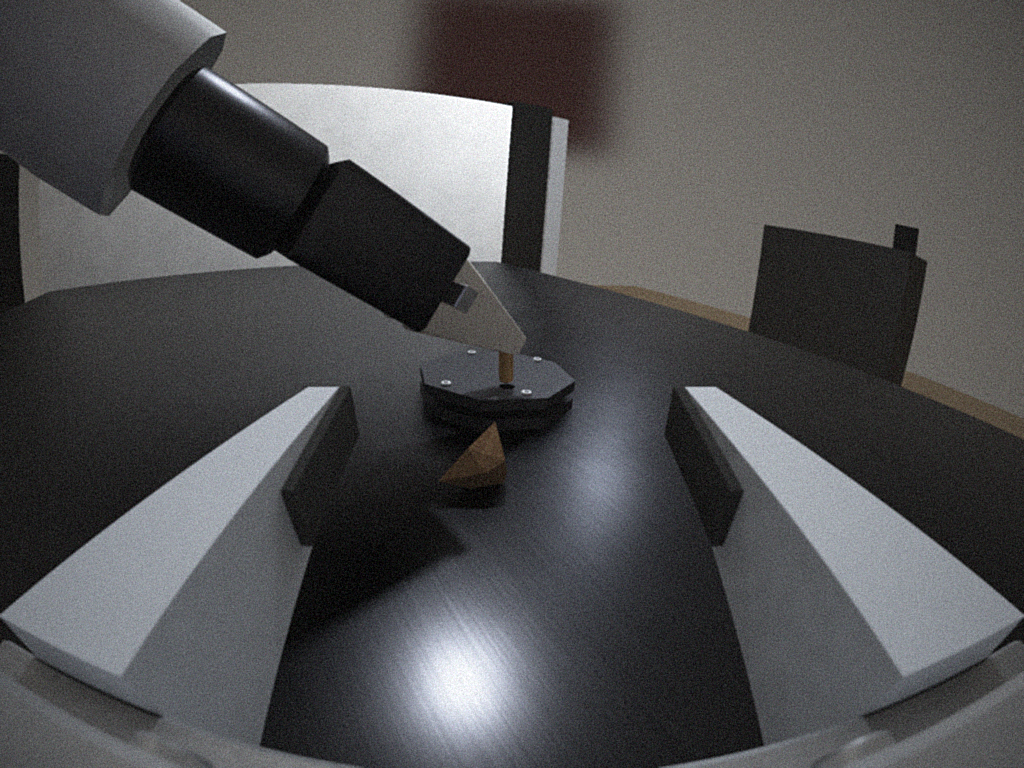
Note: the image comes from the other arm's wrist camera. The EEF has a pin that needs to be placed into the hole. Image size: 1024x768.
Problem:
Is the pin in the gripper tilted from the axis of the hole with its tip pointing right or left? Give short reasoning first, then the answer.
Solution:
Tip at (506, 381)
10 mm back along its center line: (506, 362)
If it were straight, that would be at (507, 361)
The difference has a component of 1.4 px left
At about 2.05 px/mm, that's 1.4 / 2.05 = 0.7 mm
Its top leans asin(0.7 / 10) = 4° that way, so its tip points right
Final answer: Right

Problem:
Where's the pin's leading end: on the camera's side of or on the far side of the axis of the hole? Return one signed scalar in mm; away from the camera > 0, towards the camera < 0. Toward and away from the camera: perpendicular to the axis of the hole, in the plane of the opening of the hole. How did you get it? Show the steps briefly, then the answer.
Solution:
Tip at (506, 381), hole at (507, 386)
Gap along the axis ≈ 2.3 mm
Pushed straight in, it lands at (505, 385)
Its miss has a component of 0.6 px away from the camera
Scale that way ≈ 0.68 px/mm
Offset = 0.6 / 0.68 = 0.9 mm
Final answer: 0.9

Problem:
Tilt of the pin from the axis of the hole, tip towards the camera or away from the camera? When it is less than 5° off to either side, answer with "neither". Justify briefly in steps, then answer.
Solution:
Tip at (506, 381)
10 mm back along its center line: (506, 362)
If it were straight, that would be at (507, 361)
The difference has a component of 0.2 px towards the camera
At about 0.6 px/mm, that's 0.2 / 0.6 = 0.3 mm
Its top leans asin(0.3 / 10) = 2° that way, so its tip points away from the camera
Final answer: neither

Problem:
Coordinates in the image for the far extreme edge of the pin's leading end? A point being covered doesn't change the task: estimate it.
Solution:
(506, 379)

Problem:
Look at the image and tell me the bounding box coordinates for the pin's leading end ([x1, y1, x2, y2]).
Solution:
[500, 379, 511, 383]

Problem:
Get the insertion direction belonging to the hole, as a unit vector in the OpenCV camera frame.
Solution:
[-0.07, 0.94, 0.33]

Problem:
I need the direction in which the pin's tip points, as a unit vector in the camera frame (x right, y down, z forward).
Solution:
[0.00, 0.93, 0.36]
